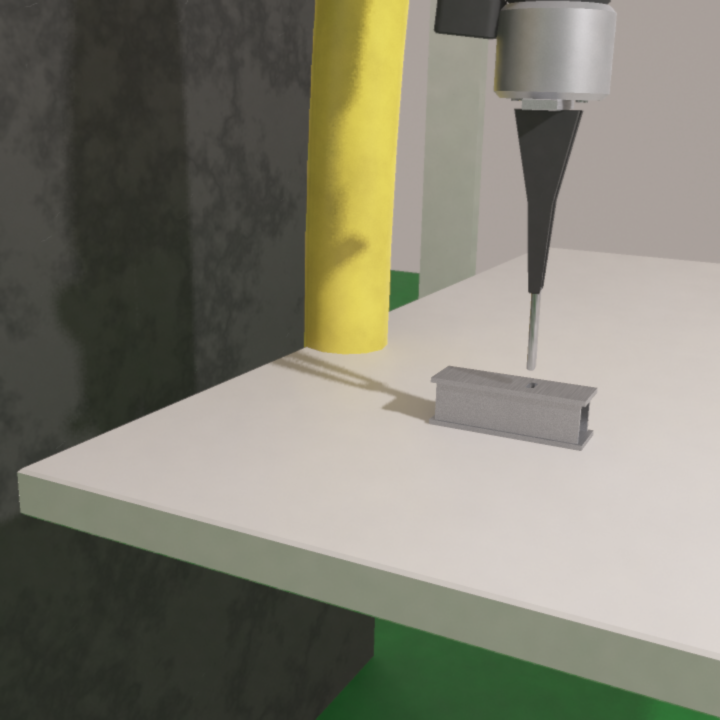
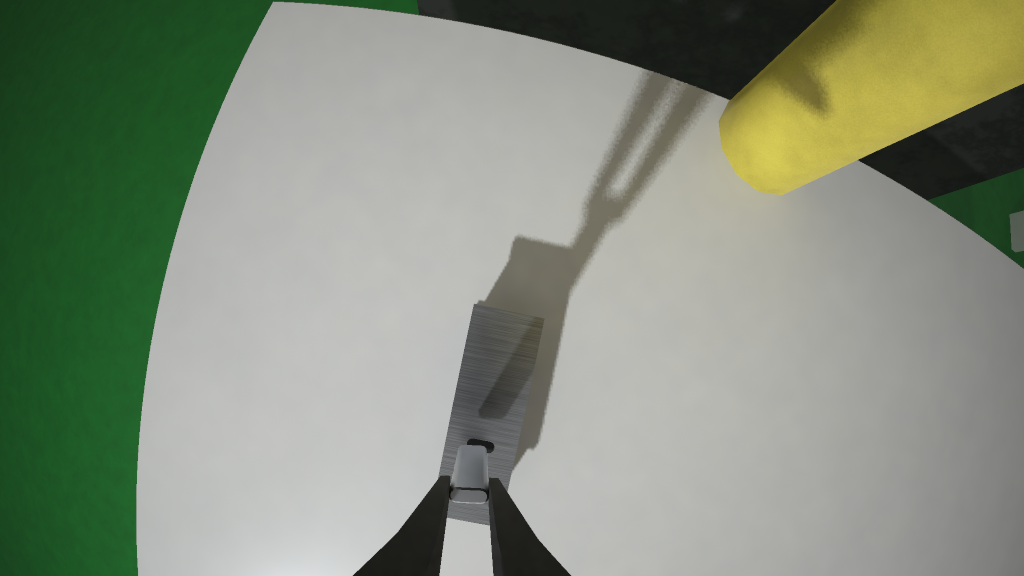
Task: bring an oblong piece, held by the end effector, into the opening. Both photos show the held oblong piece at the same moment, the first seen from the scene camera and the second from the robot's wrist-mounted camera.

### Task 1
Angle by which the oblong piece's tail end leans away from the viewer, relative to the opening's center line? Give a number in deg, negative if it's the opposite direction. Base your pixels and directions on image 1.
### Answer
-0.5
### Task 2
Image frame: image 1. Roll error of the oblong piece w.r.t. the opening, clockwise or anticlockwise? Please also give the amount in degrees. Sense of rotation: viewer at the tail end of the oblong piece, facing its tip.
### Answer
anticlockwise, 8.9°
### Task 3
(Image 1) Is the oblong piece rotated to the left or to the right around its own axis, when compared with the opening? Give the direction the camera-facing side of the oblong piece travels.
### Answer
right
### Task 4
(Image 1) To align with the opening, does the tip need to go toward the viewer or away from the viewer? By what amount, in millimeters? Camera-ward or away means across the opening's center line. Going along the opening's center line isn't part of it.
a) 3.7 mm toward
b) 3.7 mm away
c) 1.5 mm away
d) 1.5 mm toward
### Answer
b
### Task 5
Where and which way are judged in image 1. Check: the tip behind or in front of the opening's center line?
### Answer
in front
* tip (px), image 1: [531, 368]
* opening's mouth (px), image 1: [531, 385]
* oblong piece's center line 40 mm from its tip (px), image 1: [535, 309]
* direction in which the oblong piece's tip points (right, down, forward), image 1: [-0.01, 0.96, 0.28]
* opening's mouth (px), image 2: [480, 445]
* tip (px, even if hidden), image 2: [472, 450]
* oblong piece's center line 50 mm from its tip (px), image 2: [469, 485]
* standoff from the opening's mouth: 13.0 mm
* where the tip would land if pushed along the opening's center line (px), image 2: [472, 444]
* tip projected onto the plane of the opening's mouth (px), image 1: [529, 386]
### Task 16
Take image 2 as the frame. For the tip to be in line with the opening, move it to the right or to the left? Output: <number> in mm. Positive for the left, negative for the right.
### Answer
-3.7
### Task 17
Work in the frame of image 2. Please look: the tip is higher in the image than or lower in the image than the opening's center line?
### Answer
higher
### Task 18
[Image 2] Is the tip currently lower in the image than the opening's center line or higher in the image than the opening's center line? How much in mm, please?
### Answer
higher, 0.9 mm
